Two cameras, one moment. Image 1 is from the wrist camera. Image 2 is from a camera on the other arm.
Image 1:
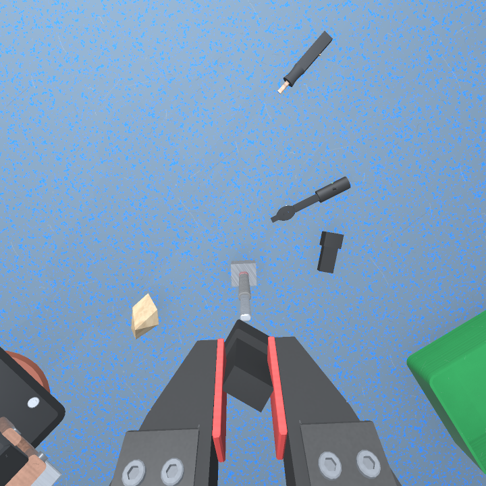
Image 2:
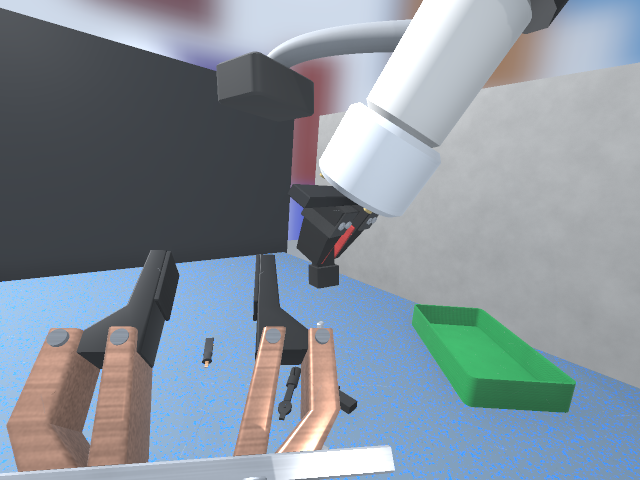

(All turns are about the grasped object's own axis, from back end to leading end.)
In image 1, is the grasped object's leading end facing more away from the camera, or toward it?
Away
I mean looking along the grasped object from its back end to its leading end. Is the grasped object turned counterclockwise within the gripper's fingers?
No
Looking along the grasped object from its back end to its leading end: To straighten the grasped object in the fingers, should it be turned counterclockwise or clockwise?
Counterclockwise
